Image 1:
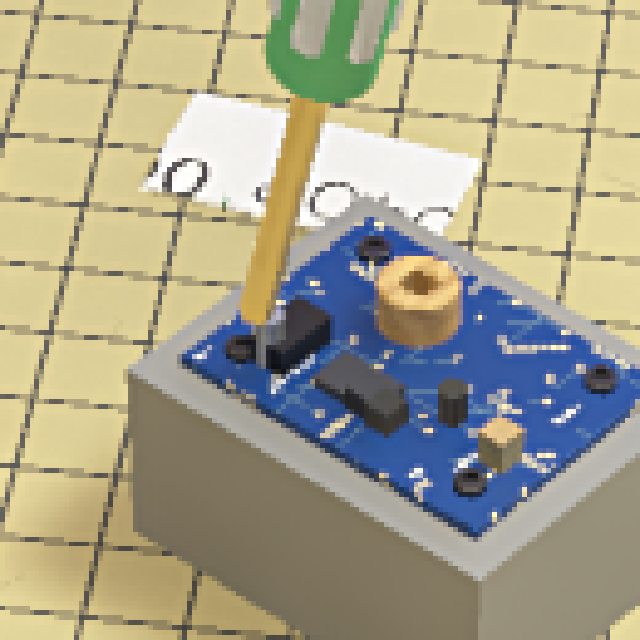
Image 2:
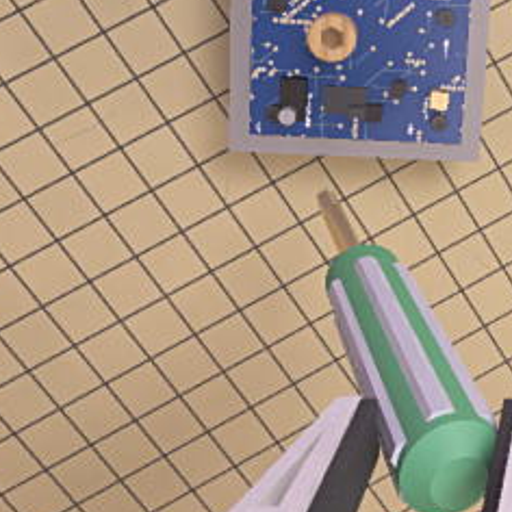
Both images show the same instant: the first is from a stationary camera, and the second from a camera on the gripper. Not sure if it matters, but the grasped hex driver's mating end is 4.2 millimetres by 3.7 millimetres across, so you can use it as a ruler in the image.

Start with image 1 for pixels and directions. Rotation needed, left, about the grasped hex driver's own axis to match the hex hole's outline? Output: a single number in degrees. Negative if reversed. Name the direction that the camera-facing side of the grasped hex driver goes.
5

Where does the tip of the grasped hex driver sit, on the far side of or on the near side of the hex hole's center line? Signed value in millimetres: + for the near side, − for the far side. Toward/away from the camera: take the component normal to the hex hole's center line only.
25.1

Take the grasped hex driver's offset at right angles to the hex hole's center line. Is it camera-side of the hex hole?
Yes.

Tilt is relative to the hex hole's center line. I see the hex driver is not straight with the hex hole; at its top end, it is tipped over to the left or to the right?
It is tipped to the right.

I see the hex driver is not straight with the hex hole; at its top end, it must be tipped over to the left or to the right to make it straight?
It must be tipped to the left.

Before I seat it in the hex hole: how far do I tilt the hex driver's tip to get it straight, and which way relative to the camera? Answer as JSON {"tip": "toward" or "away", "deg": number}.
{"tip": "toward", "deg": 10}

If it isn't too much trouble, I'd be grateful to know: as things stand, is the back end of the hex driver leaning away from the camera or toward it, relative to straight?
Toward
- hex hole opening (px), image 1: (418, 280)
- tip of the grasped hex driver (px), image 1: (255, 313)
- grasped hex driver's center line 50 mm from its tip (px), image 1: (332, 16)
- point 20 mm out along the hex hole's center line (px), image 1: (420, 149)
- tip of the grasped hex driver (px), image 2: (326, 197)
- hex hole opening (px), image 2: (331, 39)
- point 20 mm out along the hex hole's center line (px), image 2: (321, 55)
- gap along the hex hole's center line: 15.5 mm
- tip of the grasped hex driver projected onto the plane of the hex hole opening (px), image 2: (333, 175)
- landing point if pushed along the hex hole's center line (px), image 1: (257, 414)
